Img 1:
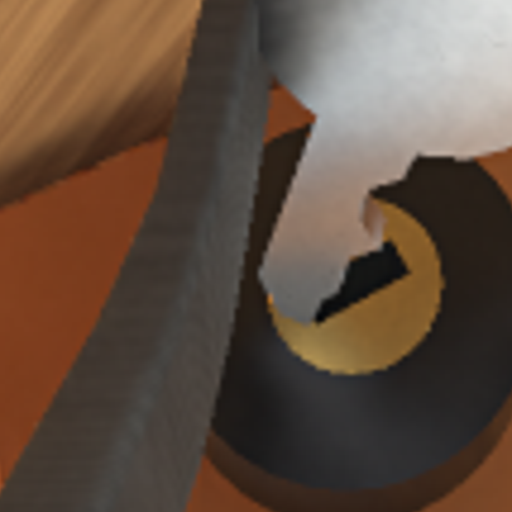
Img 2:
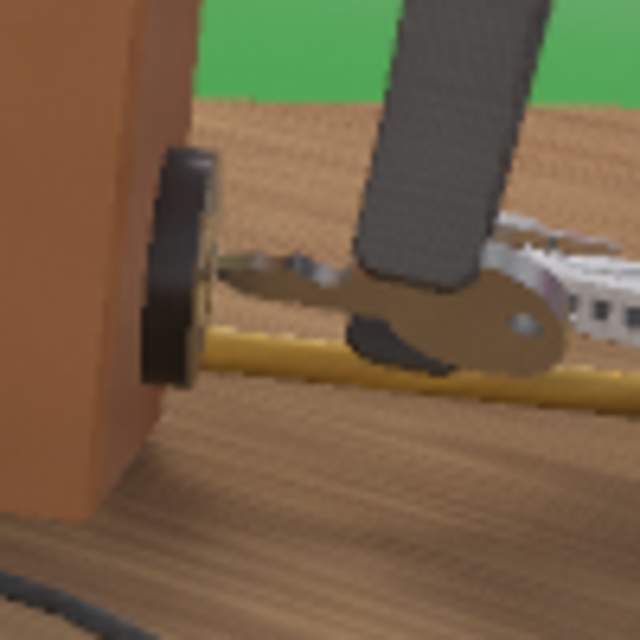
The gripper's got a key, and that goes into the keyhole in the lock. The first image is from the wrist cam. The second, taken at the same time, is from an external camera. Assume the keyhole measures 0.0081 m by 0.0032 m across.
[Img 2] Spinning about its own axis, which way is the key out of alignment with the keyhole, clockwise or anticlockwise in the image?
It's out clockwise.

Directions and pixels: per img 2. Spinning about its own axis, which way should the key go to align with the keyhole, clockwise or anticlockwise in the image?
It should go anticlockwise.

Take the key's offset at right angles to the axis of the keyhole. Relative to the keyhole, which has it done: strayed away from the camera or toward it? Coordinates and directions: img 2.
away

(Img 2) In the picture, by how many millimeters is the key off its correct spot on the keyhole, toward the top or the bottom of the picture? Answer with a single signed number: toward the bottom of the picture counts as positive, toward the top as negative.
-1 mm

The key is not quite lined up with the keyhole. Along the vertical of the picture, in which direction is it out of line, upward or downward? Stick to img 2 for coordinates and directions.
Upward

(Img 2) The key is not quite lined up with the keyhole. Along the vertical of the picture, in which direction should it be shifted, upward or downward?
Downward

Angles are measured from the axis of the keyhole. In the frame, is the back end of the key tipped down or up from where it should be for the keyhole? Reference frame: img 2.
down

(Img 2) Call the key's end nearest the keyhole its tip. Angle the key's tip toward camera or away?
toward

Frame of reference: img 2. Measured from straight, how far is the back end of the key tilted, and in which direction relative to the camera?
16°, toward the camera

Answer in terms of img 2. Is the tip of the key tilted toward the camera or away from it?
away

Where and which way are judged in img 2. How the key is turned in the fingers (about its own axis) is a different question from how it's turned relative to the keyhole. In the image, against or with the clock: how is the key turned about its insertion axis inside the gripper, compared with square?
with the clock
